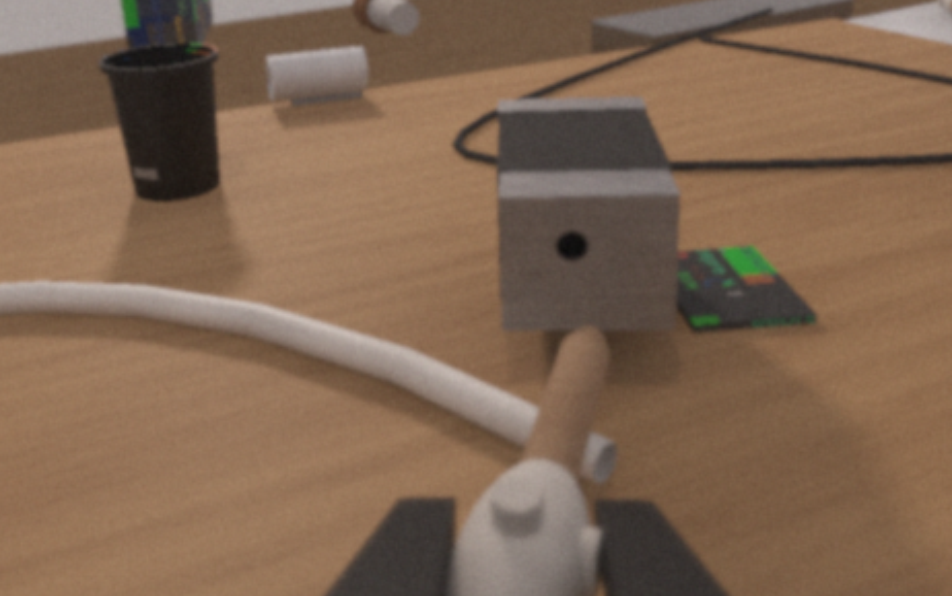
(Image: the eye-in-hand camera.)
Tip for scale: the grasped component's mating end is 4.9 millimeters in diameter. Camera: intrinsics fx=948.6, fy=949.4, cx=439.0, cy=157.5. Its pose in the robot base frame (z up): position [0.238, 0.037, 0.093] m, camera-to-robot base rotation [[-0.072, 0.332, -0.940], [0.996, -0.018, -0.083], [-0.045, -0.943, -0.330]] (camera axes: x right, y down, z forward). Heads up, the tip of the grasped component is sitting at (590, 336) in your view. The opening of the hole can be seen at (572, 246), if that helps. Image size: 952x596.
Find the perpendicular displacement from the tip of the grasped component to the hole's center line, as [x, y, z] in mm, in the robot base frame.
[0.0, -1.6, 6.2]
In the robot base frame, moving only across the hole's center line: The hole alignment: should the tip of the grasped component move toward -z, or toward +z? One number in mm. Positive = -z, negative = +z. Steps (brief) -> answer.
Move to the right ≈ -0.7 mm, along [0.00, 0.99, 0.13]
Move further from the camera ≈ -6.4 mm, along [0.00, 0.13, -0.99]
z: -0.7 × 0.13 + -6.4 × -0.99 = 6.2 mm
=> -6.2
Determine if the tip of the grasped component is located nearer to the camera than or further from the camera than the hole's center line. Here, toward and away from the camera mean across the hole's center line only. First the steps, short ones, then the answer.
Leading end at (590, 336), hole at (572, 246)
Gap along the axis ≈ 17.9 mm
Pushed straight in, it lands at (581, 280)
Its miss has a component of 35.5 px further from the camera
Scale that way ≈ 5.58 px/mm
Offset = 35.5 / 5.58 = 6.4 mm
=> Further
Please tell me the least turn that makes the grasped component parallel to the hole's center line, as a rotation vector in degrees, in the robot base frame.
[0, -1, 13]
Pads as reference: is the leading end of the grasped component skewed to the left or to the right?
Right
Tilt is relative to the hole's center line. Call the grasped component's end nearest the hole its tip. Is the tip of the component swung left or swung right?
It's swung right.
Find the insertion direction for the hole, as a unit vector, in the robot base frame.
[-1.00, 0.00, 0.00]
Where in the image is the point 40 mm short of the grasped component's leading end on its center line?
(532, 525)
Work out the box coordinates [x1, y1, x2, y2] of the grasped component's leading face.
[578, 325, 602, 346]
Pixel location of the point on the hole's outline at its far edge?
(574, 260)
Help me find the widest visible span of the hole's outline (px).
33 px
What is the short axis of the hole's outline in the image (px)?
30 px
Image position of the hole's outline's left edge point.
(555, 248)
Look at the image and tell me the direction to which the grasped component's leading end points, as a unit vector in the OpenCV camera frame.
[0.30, -0.35, 0.89]
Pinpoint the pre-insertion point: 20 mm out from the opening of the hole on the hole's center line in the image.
(580, 305)
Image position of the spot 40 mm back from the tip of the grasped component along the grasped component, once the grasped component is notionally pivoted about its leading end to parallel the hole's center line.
(619, 528)
